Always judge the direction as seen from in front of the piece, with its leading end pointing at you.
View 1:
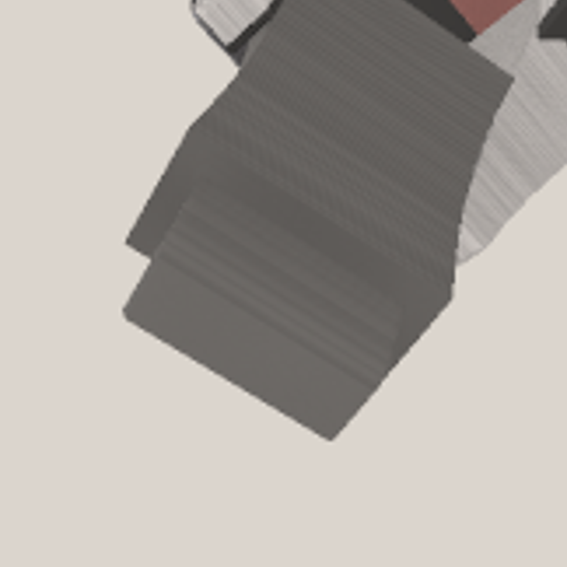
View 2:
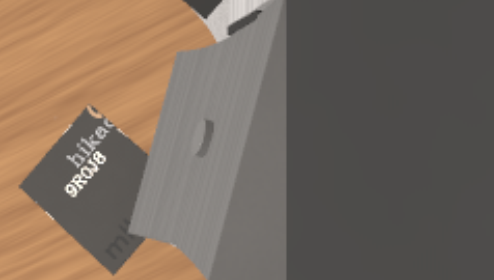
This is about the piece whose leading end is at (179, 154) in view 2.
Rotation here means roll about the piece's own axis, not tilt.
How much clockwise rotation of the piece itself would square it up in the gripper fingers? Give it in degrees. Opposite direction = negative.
+15

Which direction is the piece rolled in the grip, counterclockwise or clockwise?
counterclockwise
